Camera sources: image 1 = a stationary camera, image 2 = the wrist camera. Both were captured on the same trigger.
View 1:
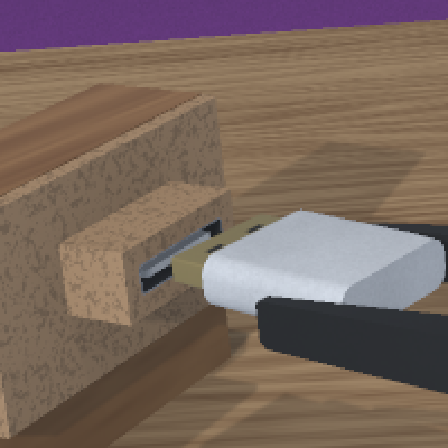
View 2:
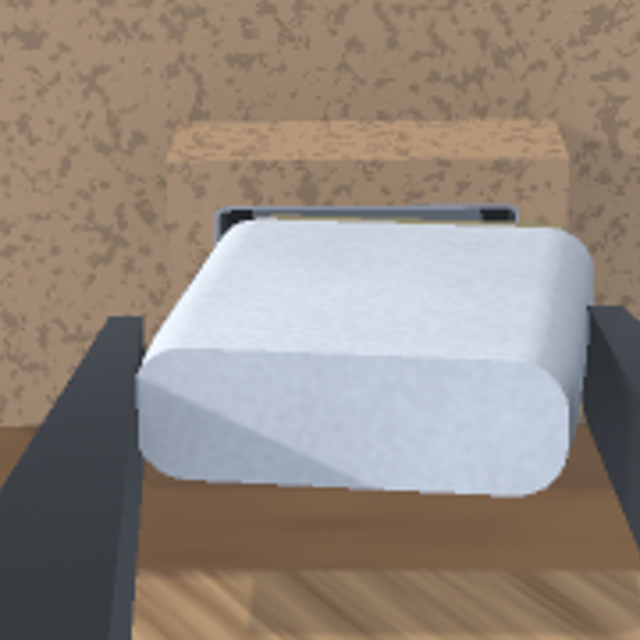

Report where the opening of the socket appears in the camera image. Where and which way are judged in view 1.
(182, 255)

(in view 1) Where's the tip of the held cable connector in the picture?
(218, 246)

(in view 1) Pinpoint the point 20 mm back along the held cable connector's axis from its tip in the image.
(298, 265)

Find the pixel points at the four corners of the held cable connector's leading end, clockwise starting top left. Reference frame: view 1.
(170, 257), (261, 212), (263, 236), (172, 282)

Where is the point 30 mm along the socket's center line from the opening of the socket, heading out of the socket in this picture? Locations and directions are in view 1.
(316, 275)

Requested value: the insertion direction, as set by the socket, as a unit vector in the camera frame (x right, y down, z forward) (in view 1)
[-0.86, -0.07, 0.50]

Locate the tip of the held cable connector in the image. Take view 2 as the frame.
(416, 246)

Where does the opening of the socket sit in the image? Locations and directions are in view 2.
(366, 238)

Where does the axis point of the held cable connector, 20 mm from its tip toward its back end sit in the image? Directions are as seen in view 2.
(387, 319)

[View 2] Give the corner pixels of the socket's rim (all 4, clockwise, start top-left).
(218, 210), (515, 208), (514, 266), (220, 268)

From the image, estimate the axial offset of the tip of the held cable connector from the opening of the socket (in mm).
5.5

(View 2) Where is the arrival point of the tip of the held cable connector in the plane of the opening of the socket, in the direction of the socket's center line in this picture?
(414, 229)

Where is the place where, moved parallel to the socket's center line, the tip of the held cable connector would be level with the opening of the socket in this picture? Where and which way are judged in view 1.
(194, 243)

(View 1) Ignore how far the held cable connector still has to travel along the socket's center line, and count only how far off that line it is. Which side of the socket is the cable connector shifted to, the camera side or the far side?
The far side, 3.4 mm.

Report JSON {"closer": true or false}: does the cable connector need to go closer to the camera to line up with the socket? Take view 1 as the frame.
{"closer": true}

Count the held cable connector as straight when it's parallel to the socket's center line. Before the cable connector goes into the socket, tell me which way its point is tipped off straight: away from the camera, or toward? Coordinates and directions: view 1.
Away

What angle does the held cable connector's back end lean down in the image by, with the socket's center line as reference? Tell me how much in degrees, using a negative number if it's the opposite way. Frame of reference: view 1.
3.7

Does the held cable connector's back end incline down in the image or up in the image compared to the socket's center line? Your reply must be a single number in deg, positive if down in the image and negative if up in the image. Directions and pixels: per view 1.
3.7

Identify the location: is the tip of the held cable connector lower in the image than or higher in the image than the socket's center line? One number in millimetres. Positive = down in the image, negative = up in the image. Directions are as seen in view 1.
-2.6

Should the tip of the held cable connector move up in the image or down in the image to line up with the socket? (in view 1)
Down

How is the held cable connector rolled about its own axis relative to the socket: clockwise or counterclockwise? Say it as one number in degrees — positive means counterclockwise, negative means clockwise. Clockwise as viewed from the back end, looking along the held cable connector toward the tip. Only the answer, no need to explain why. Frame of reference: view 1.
0.0

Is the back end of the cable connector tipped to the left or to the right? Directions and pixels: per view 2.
left

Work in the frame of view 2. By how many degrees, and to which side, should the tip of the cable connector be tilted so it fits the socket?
7.8° to the left
